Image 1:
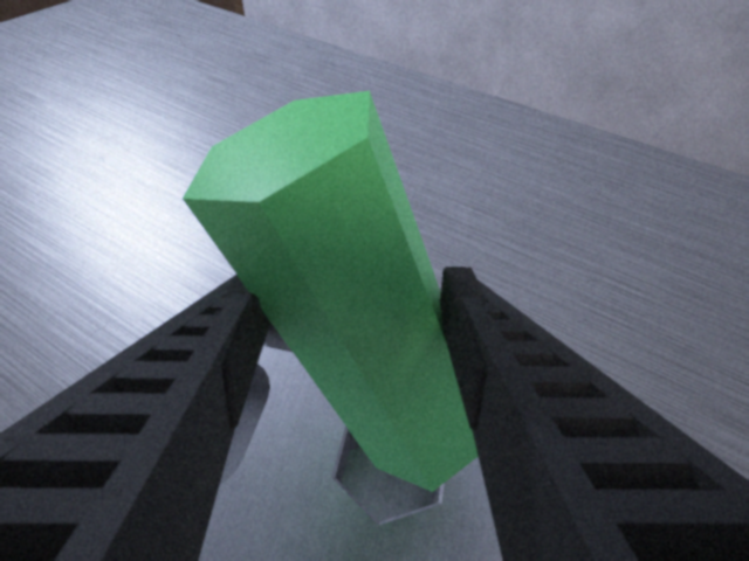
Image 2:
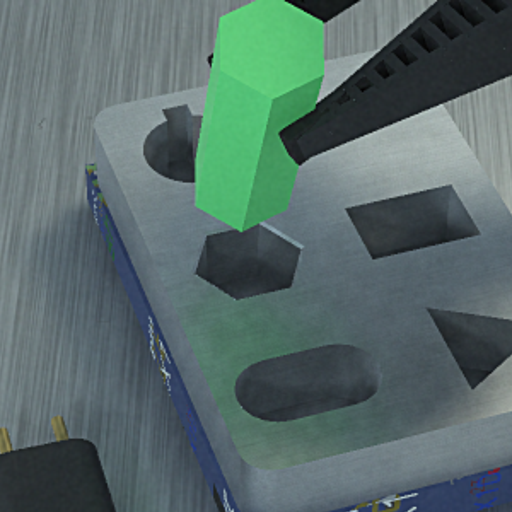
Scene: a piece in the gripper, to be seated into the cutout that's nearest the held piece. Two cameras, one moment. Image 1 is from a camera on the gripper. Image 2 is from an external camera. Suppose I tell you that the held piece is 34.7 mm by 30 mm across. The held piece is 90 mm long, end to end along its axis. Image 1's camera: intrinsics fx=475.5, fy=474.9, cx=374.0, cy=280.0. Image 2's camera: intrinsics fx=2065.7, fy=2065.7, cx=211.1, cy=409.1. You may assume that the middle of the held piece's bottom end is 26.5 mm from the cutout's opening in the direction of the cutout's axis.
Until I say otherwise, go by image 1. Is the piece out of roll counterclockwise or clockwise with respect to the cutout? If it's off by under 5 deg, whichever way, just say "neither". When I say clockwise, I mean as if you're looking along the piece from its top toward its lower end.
counterclockwise
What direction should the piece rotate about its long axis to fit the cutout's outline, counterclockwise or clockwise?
clockwise
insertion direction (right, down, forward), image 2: [0.00, 0.67, 0.74]
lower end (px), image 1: (427, 429)
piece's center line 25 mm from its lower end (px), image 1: (400, 377)
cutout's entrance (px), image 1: (391, 458)
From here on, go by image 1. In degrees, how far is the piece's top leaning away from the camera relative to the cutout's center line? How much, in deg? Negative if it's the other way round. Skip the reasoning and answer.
1
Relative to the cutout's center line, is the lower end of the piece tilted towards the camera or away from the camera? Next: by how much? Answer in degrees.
1 deg towards
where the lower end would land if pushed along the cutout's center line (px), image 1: (417, 464)
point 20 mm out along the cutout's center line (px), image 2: (248, 214)
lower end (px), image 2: (241, 184)
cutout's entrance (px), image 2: (248, 259)
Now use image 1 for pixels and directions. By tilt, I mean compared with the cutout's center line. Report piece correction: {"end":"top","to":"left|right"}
{"end":"top","to":"right"}
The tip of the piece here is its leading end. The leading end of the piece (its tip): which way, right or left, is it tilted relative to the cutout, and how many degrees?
Right, 23°
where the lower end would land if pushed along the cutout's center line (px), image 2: (240, 243)
